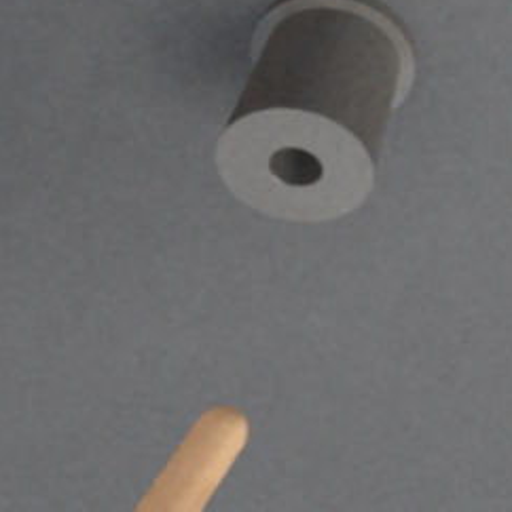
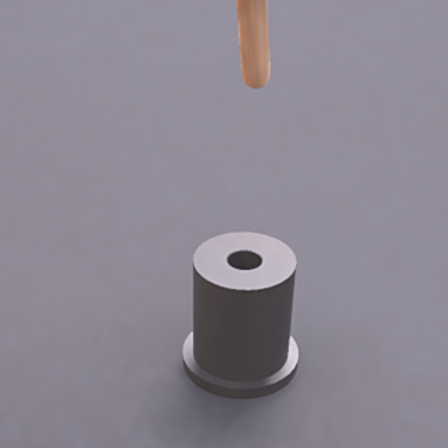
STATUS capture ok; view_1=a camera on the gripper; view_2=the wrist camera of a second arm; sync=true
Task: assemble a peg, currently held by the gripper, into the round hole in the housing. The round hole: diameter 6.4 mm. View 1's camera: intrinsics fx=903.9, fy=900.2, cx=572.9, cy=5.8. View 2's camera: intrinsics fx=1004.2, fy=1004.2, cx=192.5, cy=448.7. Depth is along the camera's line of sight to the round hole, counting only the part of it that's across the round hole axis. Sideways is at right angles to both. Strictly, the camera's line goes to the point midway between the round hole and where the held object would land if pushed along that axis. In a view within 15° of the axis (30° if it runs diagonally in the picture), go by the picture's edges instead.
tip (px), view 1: (235,411)
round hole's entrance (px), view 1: (295,168)
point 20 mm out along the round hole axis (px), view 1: (246,303)
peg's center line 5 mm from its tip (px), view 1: (201,460)
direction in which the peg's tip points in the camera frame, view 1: [0.28, -0.50, 0.82]
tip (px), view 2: (256,84)
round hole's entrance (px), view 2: (244,259)
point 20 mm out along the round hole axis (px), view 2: (249,159)
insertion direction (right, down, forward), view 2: [0.00, 0.72, 0.70]
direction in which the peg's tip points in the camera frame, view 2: [0.10, 0.50, 0.86]
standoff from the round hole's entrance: 32 mm
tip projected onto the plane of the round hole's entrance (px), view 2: (248,252)
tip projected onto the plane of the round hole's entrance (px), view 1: (316,168)

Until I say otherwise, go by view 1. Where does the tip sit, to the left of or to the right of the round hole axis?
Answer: right

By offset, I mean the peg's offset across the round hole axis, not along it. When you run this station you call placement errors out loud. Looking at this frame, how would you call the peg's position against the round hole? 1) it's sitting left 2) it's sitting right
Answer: 2

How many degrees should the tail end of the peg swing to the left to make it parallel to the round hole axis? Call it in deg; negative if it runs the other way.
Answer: -16

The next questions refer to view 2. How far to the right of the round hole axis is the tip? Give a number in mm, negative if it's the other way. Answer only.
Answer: +1

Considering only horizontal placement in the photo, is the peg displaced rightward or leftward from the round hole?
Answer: It's displaced rightward.
